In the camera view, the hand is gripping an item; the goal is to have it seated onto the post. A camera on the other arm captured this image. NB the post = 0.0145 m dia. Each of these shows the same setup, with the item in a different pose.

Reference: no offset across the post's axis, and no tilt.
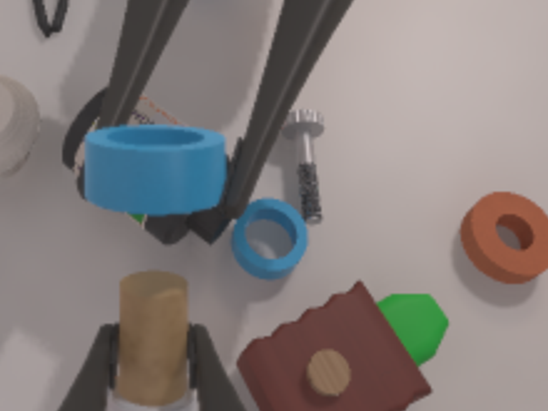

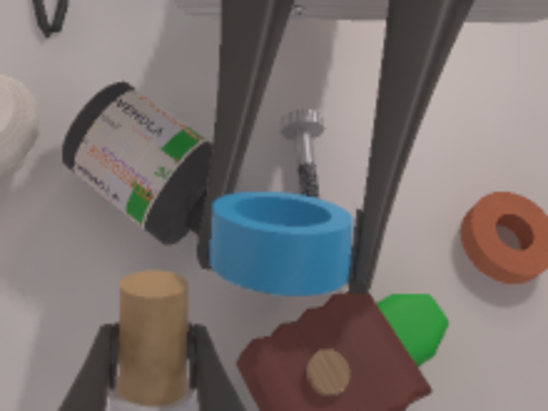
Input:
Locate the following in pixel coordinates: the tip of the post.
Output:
[153, 283]

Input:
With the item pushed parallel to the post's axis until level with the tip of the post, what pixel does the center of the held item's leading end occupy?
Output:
[278, 282]

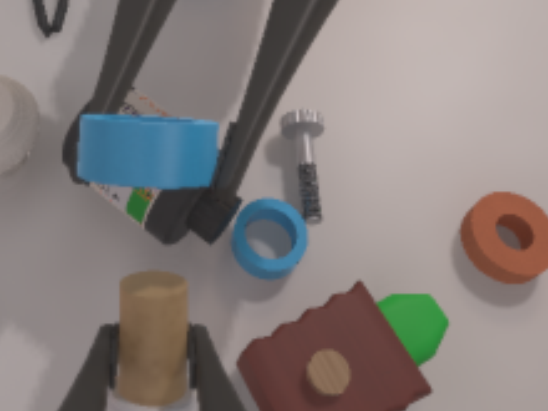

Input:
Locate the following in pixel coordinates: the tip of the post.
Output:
[153, 283]

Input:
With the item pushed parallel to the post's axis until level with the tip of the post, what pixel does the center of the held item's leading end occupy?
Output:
[145, 282]

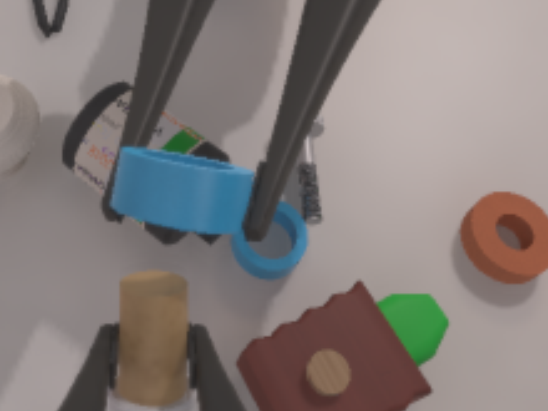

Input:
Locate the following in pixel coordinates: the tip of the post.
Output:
[153, 283]

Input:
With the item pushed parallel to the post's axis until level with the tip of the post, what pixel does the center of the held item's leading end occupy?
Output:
[176, 276]

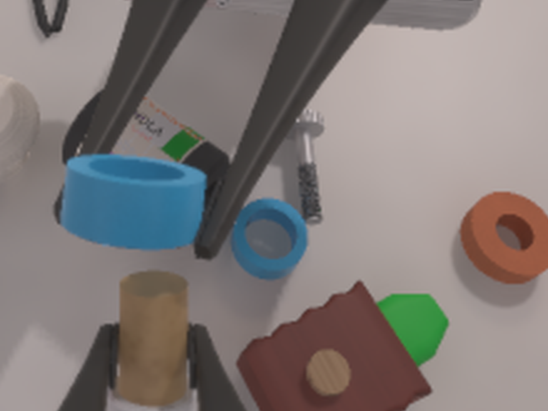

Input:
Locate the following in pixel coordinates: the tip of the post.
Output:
[153, 283]

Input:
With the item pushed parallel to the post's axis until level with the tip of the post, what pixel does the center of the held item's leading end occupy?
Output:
[129, 283]

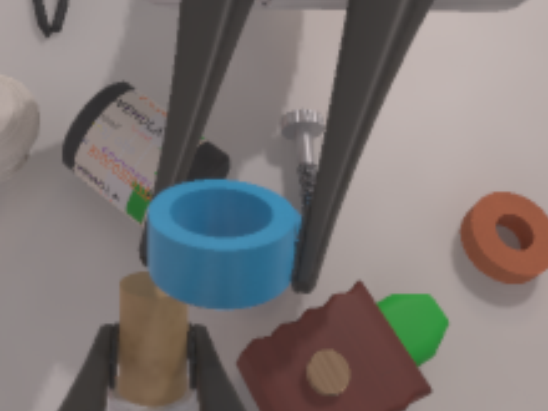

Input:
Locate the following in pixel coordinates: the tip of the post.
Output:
[153, 283]

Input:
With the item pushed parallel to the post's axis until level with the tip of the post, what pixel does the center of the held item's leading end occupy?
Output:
[219, 294]

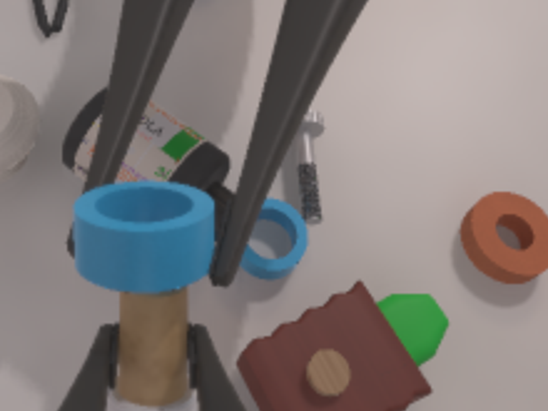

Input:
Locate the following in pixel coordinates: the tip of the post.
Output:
[153, 283]

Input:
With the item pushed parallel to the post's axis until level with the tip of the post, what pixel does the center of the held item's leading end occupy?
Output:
[144, 283]
